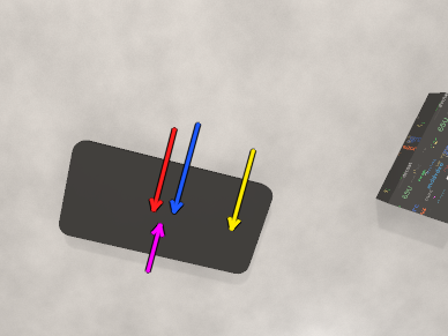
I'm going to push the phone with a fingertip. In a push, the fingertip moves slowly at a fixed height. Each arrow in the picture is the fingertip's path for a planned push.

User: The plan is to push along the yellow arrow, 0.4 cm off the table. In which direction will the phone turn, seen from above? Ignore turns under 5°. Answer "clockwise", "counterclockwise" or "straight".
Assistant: clockwise
